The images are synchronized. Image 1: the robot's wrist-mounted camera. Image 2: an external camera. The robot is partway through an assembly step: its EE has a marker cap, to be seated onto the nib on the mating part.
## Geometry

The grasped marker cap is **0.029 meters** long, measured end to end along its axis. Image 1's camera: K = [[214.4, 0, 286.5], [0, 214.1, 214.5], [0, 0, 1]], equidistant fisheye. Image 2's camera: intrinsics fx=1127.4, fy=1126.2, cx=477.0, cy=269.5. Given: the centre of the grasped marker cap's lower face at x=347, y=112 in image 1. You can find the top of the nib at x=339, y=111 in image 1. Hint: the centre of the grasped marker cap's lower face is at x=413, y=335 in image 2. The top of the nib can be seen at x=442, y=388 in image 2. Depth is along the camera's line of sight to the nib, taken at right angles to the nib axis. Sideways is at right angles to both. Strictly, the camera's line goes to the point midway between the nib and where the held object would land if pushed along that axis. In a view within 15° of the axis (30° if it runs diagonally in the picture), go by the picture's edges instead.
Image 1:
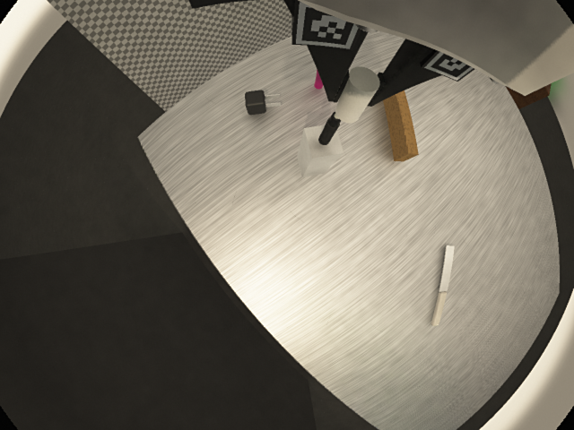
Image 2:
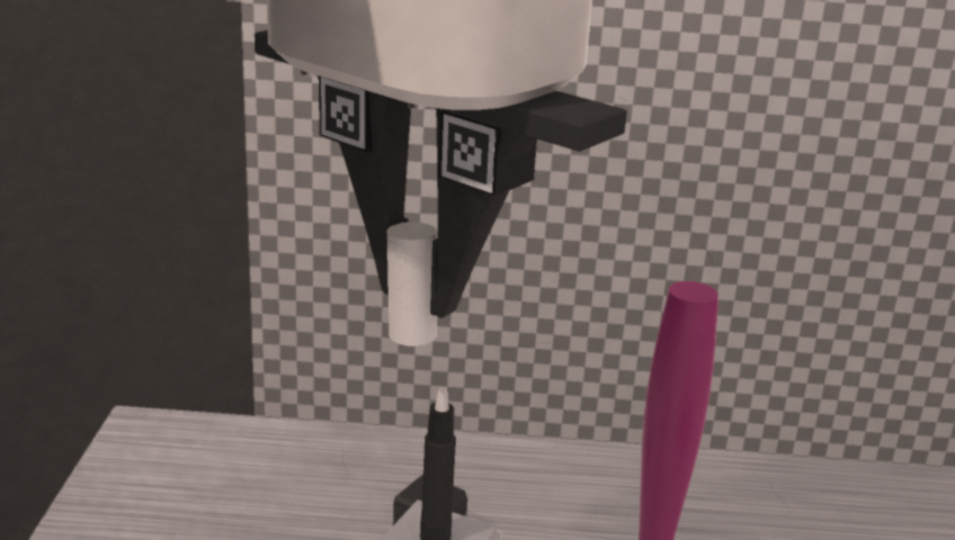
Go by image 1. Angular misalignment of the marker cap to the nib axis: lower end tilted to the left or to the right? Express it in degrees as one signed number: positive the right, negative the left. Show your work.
Lower end at x=347, y=112
20 mm back along its center line: x=358, y=91
If it were straight, that would be at x=360, y=91
The difference has a component of 2.2 px to the left
At about 2.42 px/mm, that's 2.2 / 2.42 = 0.9 mm
Its top leans asin(0.9 / 20) = 3° that way, so its lower end points to the right
So: 3
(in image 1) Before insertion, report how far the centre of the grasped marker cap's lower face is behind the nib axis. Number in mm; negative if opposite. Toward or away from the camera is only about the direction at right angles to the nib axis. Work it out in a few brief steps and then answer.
Image 1: lower end at x=347, y=112, nib at x=339, y=111
Image 2: lower end at x=413, y=335, nib at x=442, y=388
Let g be the gap along the axis, d the offset away from image 1's camera, and s the offset to the right in image 1
s ≈ 3.9 mm
In image 1 it looks 1.7 mm out along the axis: 0.53 g + 0.85 d - 0.02 s = 1.7
In image 2 it looks 13.5 mm out along the axis: 0.86 g + 0.18 d - 0.48 s = 13.5
Solving: g = 20.1 mm, d = -10.4 mm
So: -10.4
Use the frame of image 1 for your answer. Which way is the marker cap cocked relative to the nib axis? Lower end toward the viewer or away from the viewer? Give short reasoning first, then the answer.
Lower end at x=347, y=112
20 mm back along its center line: x=358, y=91
If it were straight, that would be at x=360, y=91
The difference has a component of 1.0 px toward the viewer
At about 1.73 px/mm, that's 1.0 / 1.73 = 0.6 mm
Its top leans asin(0.6 / 20) = 2° that way, so its lower end points away from the viewer
So: Away
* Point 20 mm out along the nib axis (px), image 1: x=349, y=94
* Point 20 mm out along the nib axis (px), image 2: x=446, y=324
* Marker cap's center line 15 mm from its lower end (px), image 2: x=412, y=283
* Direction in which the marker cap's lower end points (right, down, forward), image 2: [-0.01, 0.92, 0.39]
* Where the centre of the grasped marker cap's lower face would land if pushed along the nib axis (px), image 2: x=410, y=401
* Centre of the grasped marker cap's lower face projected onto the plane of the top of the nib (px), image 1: x=337, y=127
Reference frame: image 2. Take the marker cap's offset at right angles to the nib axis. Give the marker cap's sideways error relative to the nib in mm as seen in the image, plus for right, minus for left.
-8.6 mm
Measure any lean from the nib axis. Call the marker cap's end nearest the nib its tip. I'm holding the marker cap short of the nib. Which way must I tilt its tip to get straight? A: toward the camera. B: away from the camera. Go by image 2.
B
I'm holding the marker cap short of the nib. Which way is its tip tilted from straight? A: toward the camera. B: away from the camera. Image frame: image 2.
A
